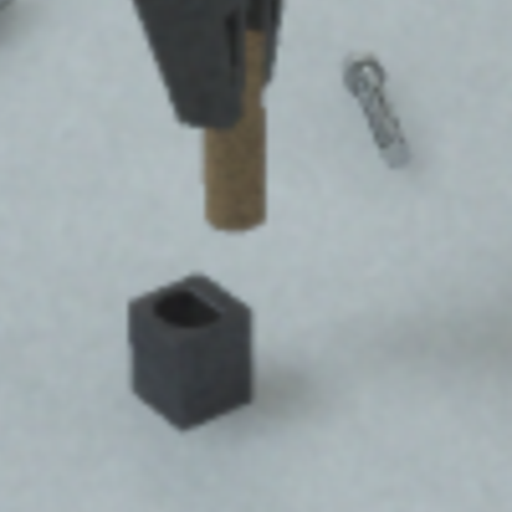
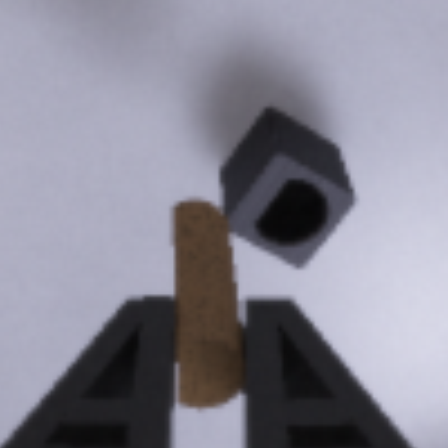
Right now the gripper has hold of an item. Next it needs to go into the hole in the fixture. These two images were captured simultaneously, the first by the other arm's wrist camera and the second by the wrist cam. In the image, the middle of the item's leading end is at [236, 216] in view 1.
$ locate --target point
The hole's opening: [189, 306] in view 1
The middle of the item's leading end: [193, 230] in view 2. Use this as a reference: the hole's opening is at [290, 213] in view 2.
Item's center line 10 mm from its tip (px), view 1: [234, 155]
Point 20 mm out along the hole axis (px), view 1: [186, 183]
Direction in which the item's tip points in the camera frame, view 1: [0.05, 0.76, 0.65]
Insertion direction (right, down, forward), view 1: [0.03, 0.76, 0.64]
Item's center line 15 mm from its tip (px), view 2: [198, 300]
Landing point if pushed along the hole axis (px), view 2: [192, 200]
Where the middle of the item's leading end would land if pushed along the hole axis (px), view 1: [236, 262]
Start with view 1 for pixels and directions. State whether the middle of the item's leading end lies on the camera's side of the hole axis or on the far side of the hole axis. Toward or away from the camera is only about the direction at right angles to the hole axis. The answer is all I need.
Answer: Far side
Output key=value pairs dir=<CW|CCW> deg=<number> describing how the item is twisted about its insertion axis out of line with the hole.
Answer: dir=CCW deg=33
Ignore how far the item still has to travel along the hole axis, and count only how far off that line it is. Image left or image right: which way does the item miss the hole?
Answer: Image right
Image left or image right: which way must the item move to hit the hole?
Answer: Image left
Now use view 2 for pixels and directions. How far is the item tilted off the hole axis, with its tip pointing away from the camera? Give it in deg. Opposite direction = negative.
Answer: -1
